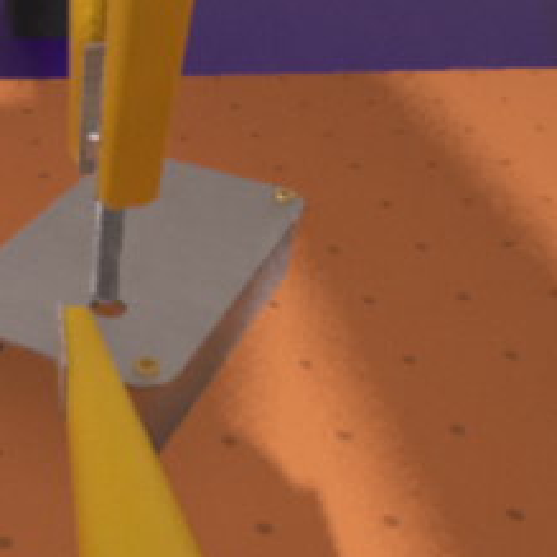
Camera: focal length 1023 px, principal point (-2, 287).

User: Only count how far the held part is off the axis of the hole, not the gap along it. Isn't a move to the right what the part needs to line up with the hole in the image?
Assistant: Yes
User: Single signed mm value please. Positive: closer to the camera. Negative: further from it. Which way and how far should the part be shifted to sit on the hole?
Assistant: -2.4
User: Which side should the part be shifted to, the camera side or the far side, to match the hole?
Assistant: The far side, 2.4 mm.
